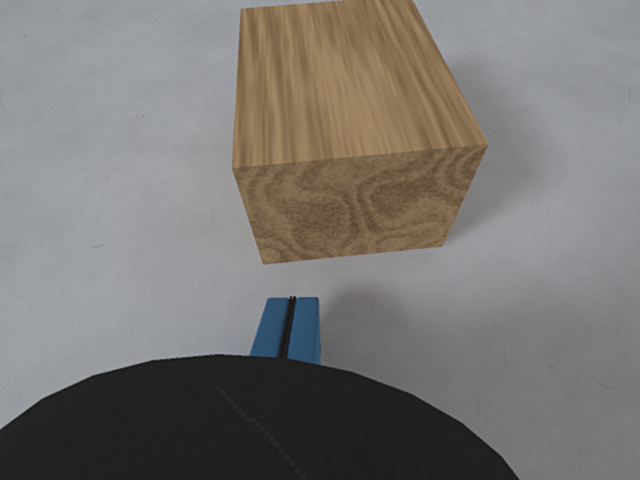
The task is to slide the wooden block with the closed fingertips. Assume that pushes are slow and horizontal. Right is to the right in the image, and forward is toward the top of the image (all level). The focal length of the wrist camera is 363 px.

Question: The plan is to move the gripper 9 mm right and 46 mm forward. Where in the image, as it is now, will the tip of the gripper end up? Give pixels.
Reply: [325, 196]

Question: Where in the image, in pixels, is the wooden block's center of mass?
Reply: [339, 124]

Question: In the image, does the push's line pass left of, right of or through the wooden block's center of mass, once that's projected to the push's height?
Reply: Through it

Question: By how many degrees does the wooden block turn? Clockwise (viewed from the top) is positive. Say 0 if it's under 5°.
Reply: 0
